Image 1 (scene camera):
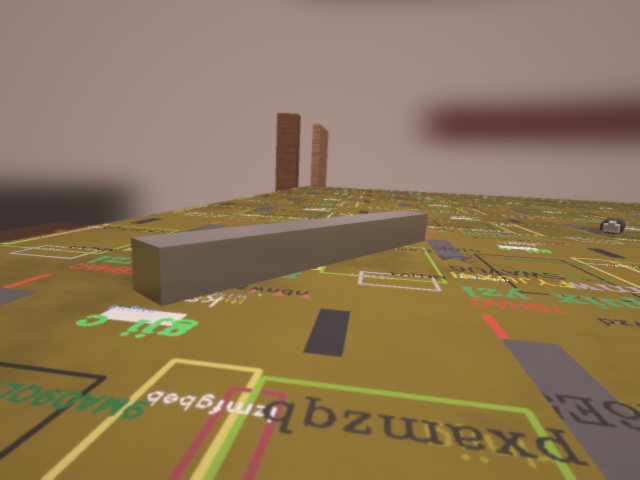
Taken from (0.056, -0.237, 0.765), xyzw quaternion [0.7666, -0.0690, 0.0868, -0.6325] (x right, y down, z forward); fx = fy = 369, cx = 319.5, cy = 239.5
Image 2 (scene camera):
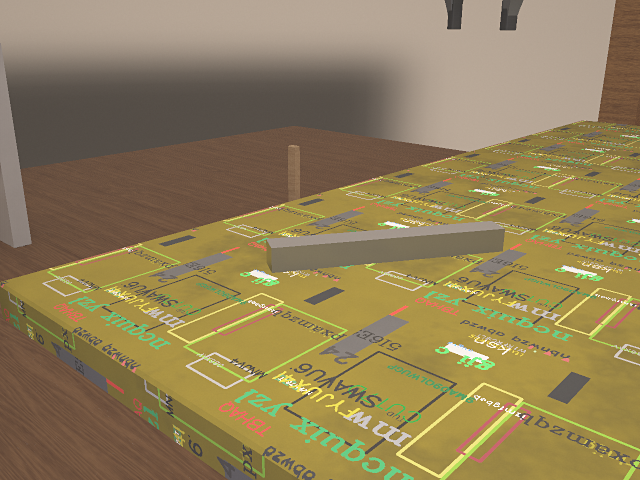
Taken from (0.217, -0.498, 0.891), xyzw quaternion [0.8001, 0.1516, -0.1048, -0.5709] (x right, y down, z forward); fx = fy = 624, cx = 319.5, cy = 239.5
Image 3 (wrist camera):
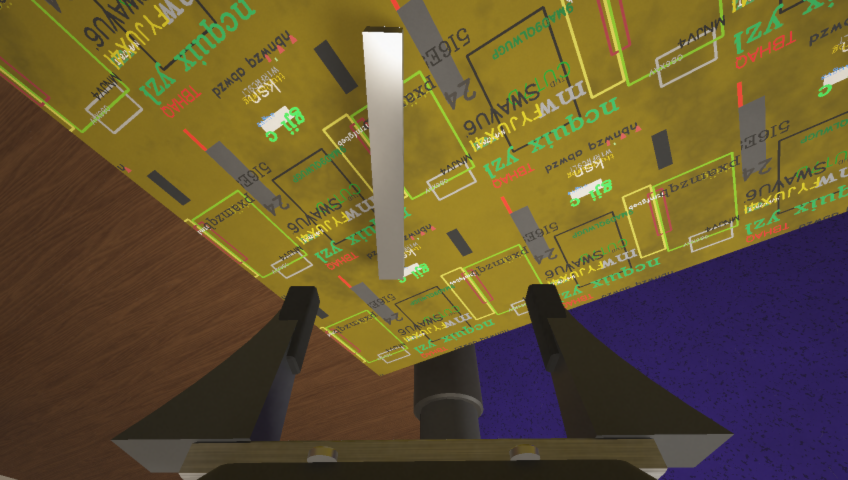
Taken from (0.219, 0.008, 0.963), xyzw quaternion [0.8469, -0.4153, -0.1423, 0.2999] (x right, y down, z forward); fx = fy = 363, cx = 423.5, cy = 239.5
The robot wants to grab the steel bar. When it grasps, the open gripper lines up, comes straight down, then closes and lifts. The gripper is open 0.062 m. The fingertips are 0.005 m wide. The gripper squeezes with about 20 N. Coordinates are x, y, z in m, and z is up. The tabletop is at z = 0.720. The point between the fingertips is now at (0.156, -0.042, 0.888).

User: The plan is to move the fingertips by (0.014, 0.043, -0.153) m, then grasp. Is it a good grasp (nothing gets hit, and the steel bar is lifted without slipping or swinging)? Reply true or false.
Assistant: false
